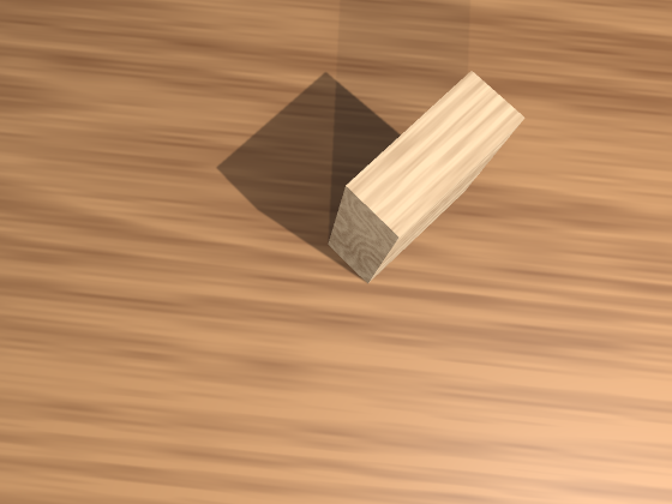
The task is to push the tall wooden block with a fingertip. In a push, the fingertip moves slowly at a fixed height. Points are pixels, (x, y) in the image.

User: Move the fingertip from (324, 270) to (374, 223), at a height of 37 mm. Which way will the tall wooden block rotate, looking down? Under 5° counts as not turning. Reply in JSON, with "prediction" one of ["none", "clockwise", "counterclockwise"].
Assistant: {"prediction": "none"}
